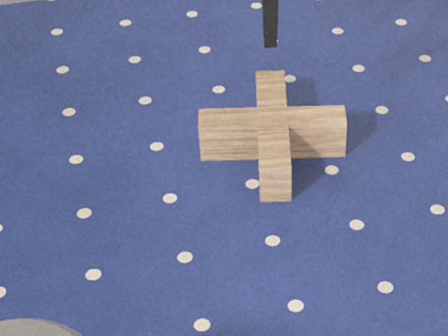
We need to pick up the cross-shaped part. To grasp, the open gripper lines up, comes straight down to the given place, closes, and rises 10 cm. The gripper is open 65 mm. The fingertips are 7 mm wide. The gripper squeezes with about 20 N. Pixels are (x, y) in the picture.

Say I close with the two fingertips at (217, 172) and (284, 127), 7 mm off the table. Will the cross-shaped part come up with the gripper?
No.
